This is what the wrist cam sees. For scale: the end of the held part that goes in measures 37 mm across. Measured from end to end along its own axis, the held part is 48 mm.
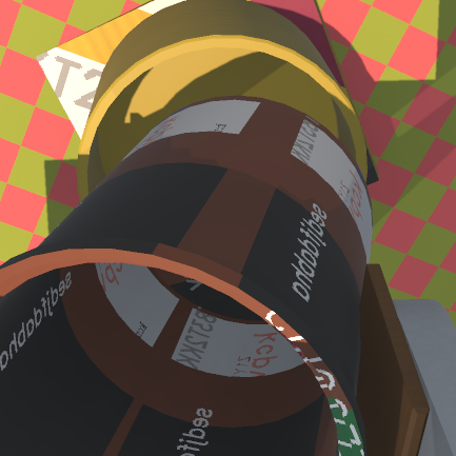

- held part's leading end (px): [244, 217]
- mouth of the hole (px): [222, 182]
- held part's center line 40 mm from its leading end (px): [163, 389]
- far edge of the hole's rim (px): [239, 295]
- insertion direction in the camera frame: [-0.01, -0.48, 0.88]
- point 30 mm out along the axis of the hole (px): [233, 275]
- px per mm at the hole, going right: 6.2
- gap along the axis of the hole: 13.6 mm
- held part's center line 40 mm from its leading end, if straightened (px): [272, 388]
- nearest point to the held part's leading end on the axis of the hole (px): [226, 219]
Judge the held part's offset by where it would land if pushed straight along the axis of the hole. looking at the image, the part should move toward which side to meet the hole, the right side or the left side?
the left side
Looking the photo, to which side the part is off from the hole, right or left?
Right
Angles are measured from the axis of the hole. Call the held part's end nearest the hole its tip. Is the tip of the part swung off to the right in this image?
Yes.
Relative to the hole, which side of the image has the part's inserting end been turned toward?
Right
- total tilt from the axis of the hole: 16°
